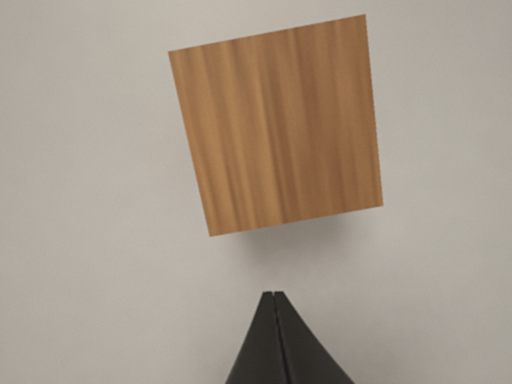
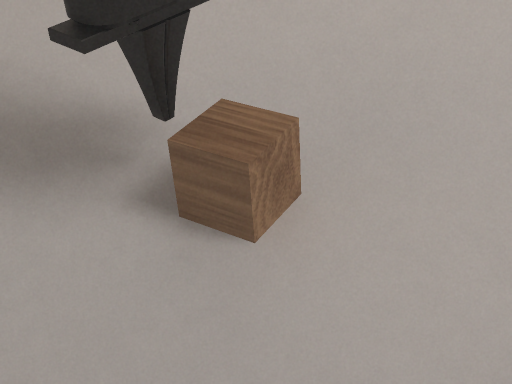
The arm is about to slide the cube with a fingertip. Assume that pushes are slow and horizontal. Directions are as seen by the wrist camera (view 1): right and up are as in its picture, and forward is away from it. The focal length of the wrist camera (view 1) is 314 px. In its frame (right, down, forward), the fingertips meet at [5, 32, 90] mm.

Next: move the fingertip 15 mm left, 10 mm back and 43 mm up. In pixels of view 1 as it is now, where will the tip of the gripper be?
[216, 148]

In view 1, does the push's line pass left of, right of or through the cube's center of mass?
Left of it

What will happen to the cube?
It slides, and turns clockwise by about 35° (seen from above).
